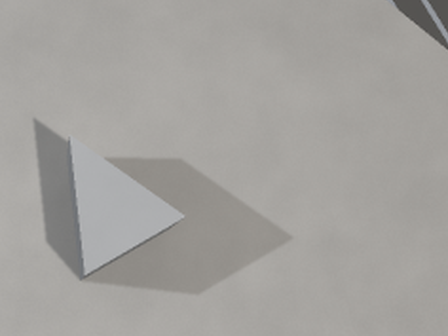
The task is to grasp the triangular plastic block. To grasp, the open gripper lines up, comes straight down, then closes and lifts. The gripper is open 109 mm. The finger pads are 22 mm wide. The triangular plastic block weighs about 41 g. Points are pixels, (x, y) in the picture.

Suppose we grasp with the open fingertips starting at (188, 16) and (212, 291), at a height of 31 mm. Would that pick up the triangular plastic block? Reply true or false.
false
